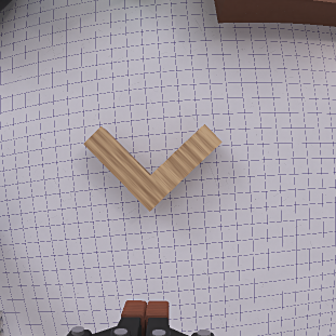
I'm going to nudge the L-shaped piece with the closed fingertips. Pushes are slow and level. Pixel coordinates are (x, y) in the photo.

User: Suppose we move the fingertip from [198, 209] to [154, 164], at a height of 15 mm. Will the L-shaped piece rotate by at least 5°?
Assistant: No
